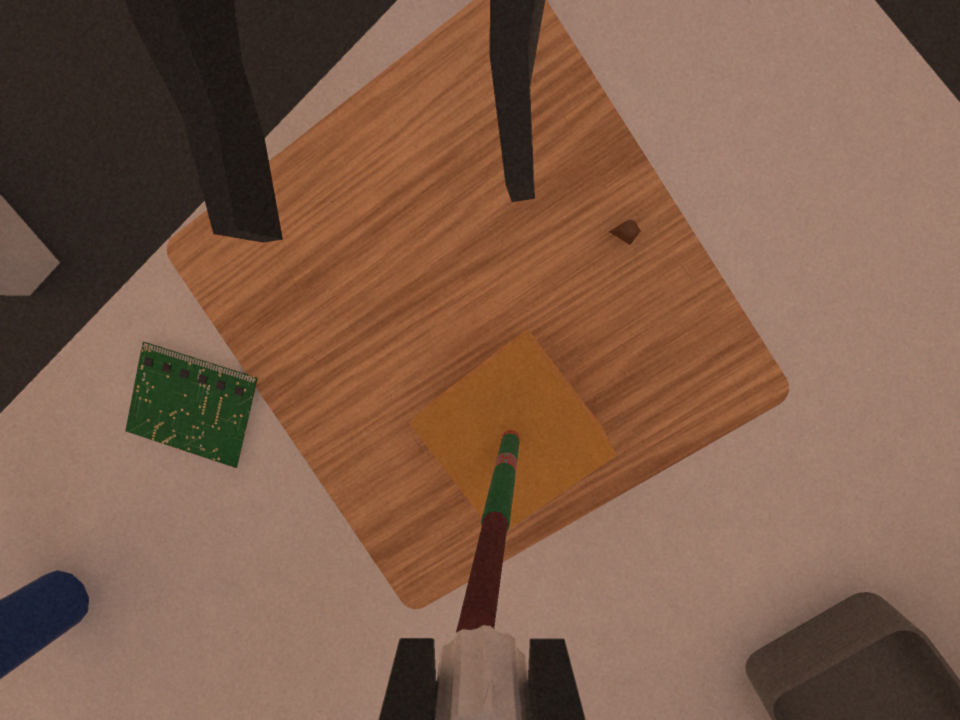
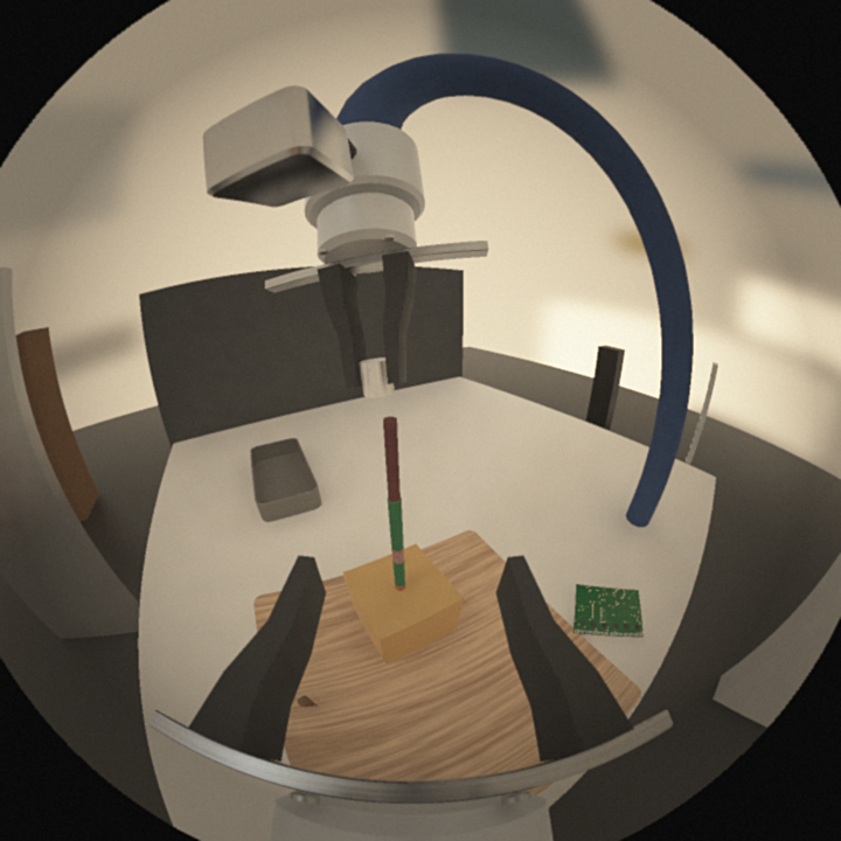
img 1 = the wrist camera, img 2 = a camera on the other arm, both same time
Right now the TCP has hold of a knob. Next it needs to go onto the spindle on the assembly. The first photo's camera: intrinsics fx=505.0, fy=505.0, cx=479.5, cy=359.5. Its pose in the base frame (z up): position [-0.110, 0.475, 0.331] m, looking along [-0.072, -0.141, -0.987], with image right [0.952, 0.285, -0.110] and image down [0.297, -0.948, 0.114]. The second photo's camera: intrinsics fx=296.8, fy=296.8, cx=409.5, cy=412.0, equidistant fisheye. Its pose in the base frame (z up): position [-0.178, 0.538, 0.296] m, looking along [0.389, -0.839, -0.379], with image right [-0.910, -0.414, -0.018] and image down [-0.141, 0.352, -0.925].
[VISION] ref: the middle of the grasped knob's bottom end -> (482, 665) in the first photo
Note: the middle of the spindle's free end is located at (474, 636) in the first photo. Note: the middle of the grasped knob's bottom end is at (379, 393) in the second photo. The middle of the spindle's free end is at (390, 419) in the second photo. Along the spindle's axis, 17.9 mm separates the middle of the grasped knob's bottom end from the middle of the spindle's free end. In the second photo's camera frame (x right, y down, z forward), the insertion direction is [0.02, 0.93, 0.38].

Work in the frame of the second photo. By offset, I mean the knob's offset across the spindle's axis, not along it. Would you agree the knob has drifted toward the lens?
Yes
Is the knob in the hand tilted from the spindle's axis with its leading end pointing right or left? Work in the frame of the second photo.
Right
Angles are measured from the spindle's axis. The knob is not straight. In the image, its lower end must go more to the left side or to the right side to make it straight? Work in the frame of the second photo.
left
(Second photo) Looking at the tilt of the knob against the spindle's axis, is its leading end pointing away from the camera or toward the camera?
Toward
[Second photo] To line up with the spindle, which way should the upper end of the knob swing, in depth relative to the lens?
Toward the lens
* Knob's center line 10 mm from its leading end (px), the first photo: (482, 711)
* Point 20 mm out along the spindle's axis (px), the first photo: (461, 707)
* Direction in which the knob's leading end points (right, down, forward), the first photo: [0.00, -0.17, 0.99]
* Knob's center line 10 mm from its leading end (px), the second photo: (376, 375)
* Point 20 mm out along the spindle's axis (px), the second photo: (388, 386)
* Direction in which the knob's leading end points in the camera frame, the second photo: [0.12, 0.94, 0.31]
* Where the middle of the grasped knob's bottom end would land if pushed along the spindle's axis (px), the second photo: (381, 424)
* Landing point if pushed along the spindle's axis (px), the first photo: (490, 607)
